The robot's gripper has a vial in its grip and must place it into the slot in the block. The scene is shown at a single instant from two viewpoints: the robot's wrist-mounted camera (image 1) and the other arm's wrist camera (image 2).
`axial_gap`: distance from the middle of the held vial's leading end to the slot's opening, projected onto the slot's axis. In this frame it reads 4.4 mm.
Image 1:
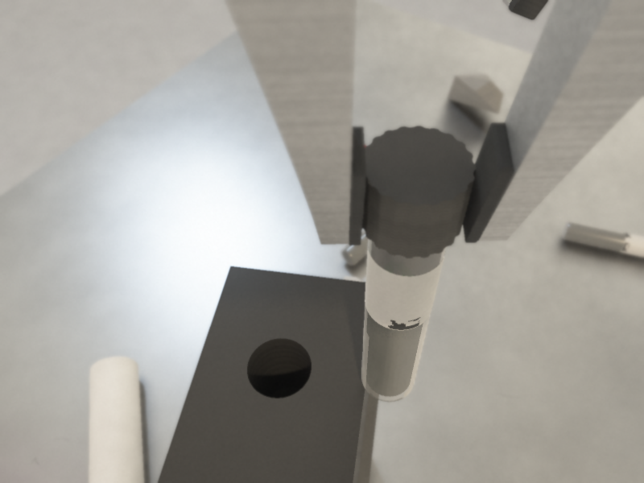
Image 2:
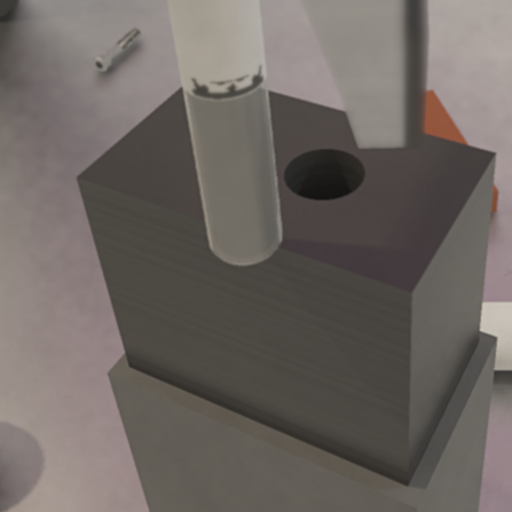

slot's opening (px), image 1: (279, 367)
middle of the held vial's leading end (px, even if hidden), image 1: (387, 378)
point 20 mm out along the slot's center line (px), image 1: (270, 326)
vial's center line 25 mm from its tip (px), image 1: (395, 324)
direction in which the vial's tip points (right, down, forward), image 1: [0.03, 0.62, 0.79]
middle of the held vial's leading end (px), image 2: (246, 241)
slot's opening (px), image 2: (324, 173)
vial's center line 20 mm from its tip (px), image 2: (234, 149)
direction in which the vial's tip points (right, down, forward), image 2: [0.01, 0.79, 0.61]
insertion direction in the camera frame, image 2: [0.01, 0.79, 0.61]
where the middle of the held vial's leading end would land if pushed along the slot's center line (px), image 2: (249, 260)
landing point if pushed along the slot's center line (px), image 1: (386, 385)
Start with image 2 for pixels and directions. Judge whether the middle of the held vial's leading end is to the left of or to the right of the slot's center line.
left
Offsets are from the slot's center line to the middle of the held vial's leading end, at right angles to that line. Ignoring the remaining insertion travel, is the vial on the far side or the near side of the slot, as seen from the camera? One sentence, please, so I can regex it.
It is on the near side.
